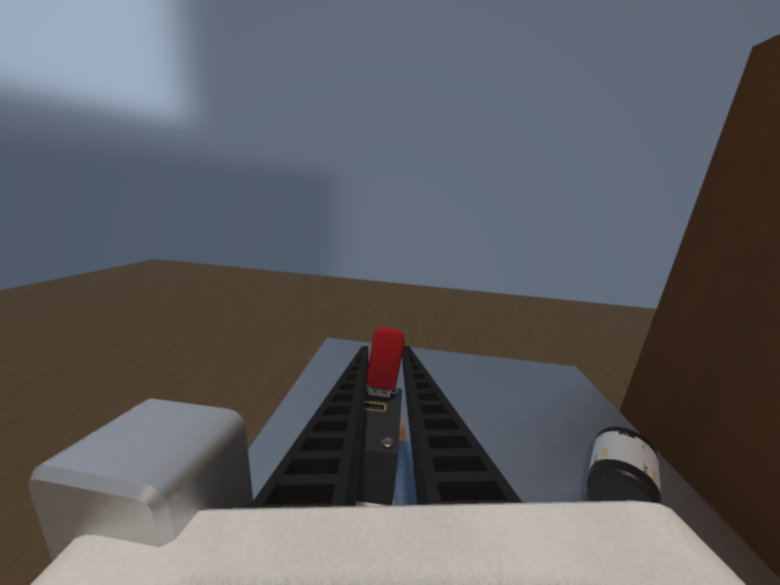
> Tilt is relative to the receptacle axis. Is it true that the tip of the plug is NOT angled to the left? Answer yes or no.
no
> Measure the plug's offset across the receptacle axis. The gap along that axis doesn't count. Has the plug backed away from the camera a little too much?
Yes
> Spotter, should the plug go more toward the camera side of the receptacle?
Yes
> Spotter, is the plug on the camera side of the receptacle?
No
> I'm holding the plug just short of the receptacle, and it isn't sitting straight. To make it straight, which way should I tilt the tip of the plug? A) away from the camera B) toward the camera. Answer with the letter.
A
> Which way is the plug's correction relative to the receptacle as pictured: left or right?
Left
